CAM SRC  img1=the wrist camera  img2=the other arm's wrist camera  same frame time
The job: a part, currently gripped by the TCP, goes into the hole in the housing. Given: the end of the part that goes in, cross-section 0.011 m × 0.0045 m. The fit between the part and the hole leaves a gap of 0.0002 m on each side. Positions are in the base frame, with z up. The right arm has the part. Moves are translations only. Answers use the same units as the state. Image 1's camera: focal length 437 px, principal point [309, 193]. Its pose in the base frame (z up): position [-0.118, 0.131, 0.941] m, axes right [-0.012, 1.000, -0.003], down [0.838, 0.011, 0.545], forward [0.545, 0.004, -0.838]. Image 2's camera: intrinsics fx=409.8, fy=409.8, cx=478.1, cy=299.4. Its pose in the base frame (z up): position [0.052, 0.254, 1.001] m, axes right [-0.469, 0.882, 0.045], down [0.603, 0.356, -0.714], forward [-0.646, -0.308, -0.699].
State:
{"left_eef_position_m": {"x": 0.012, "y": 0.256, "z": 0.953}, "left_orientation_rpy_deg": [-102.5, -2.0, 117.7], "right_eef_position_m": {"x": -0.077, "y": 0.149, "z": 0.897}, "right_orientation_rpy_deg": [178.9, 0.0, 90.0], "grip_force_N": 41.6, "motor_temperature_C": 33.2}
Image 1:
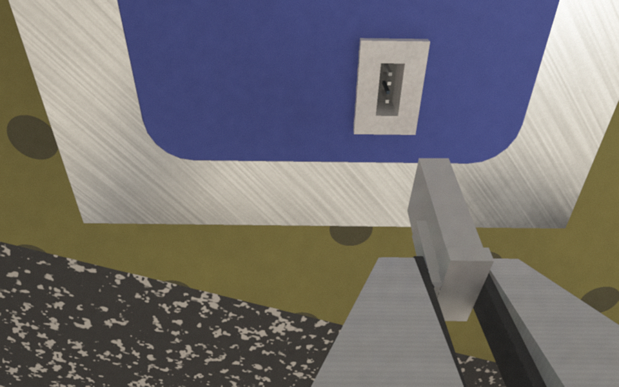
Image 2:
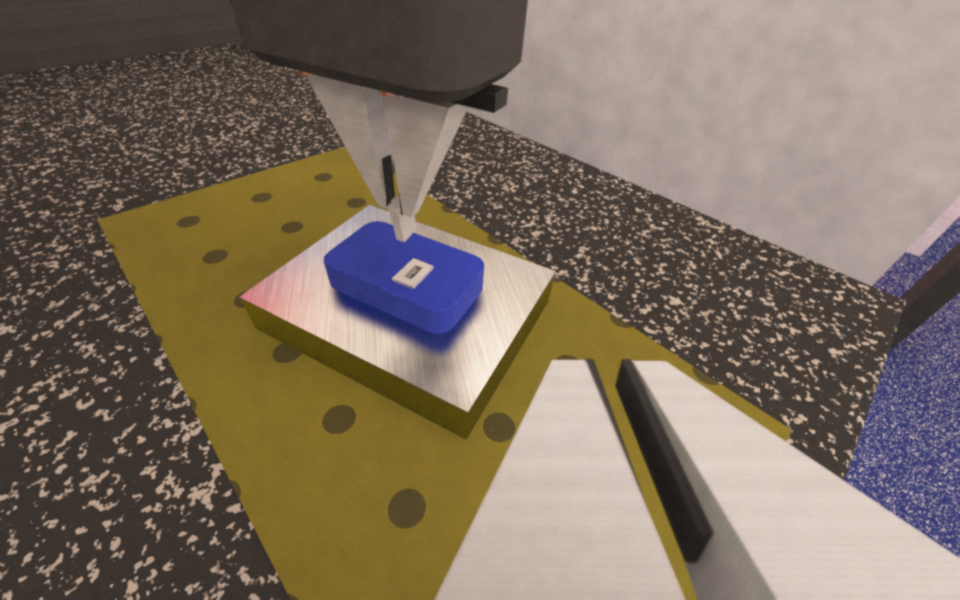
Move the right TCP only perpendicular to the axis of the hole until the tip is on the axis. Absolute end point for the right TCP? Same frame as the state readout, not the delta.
{"x": -0.082, "y": 0.147, "z": 0.897}
